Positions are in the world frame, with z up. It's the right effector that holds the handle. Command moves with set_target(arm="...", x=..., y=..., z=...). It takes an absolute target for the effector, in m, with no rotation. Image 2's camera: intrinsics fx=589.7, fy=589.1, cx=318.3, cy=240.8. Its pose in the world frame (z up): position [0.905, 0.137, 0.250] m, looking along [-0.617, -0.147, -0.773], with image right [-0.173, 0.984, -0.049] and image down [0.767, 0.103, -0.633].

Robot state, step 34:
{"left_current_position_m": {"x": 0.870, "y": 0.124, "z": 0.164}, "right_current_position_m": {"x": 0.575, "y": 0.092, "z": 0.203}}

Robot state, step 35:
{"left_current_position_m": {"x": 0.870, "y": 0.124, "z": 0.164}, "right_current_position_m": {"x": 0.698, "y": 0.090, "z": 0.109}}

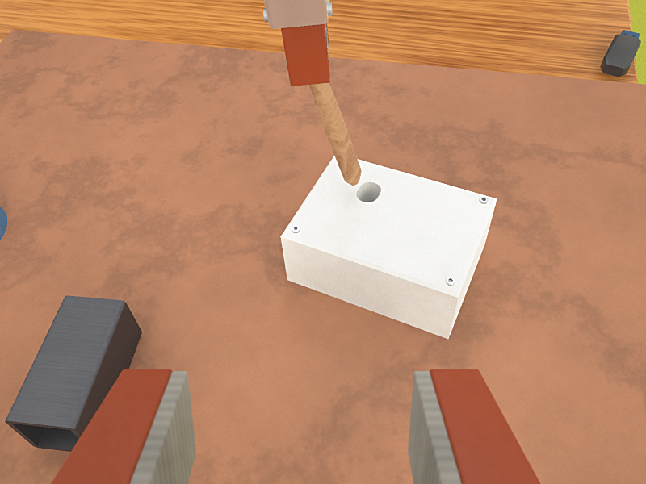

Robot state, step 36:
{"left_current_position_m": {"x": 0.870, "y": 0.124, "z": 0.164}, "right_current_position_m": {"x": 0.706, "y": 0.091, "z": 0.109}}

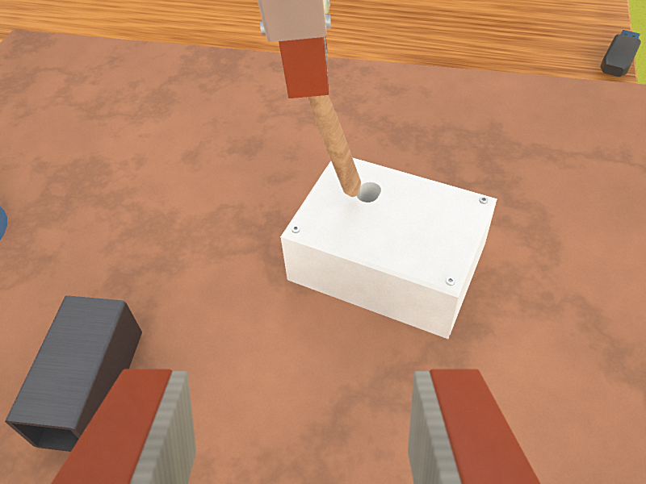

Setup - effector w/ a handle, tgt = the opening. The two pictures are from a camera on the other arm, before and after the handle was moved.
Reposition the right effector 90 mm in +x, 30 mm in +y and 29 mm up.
set_target(arm="right", x=0.796, y=0.121, z=0.138)
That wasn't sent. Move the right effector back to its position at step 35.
set_target(arm="right", x=0.698, y=0.090, z=0.109)
